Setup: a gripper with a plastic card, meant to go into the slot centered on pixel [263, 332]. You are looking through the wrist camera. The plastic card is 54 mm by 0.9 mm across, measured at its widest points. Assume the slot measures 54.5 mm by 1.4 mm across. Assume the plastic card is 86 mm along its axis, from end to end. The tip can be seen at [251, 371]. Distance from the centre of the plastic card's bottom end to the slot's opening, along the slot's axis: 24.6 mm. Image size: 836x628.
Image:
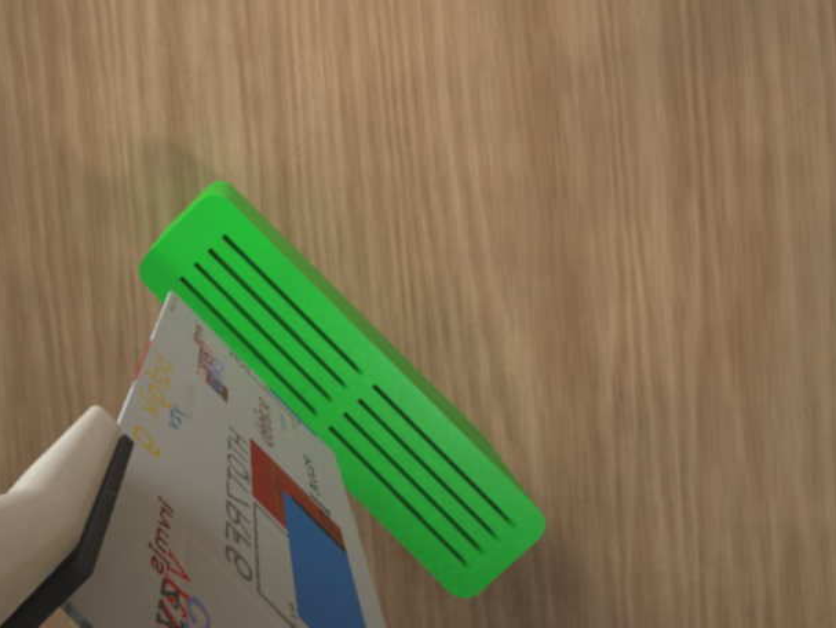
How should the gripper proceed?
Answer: Shift the plastic card 3.6 mm right. Then push it straight in.
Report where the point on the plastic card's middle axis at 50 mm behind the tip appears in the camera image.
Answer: [260, 521]
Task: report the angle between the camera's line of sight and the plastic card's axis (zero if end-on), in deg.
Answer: 24°
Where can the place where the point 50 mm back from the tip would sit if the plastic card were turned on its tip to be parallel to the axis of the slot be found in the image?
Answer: [252, 524]
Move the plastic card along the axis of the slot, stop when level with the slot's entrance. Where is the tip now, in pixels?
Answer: [250, 332]
